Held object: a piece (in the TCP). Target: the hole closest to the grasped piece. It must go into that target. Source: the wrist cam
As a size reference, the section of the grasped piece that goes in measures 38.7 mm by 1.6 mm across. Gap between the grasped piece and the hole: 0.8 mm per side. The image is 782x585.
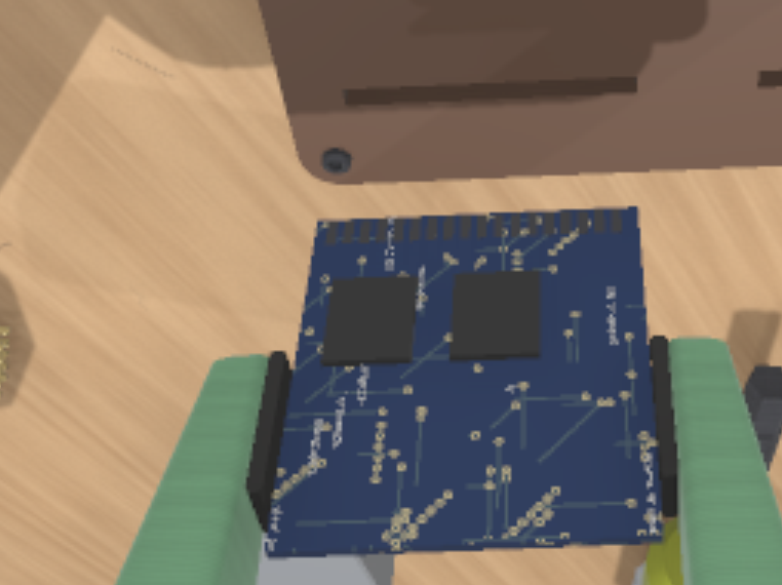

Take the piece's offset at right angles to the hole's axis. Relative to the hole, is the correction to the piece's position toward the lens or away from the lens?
Away from the lens

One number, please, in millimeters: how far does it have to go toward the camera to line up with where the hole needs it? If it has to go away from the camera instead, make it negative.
-2.9 mm

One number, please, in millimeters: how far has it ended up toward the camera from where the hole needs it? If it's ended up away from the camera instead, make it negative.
+2.9 mm

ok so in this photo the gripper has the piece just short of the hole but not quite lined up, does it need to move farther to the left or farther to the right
farther to the right
